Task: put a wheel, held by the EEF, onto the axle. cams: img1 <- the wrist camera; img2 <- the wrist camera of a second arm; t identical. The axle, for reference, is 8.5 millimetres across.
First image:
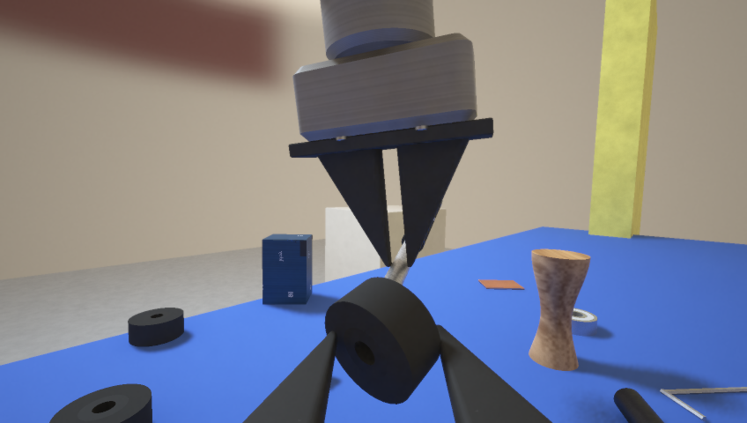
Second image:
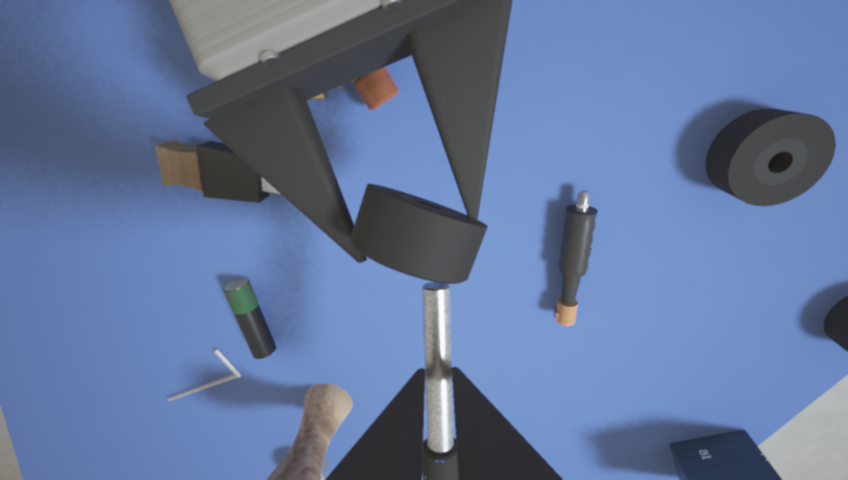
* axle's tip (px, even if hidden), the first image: [382, 304]
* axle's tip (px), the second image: [435, 284]
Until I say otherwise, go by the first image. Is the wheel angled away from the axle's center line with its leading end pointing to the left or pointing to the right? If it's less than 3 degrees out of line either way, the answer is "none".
right
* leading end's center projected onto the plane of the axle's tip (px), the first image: [401, 308]
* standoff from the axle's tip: 8.0 mm
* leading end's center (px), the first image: [396, 322]
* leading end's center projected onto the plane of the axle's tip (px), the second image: [410, 284]
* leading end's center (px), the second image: [409, 258]
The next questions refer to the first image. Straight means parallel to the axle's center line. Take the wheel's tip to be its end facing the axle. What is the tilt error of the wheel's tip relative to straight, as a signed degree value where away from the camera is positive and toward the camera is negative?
-9°
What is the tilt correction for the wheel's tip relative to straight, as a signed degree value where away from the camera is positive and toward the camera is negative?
+9°
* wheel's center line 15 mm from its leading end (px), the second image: [425, 211]
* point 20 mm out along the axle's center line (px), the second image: [433, 218]
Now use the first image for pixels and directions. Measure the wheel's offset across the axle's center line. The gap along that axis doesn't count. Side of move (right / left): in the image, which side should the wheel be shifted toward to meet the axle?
Left
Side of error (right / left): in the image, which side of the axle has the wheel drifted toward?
Right
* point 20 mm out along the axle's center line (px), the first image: [363, 340]
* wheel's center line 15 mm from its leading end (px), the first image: [369, 348]
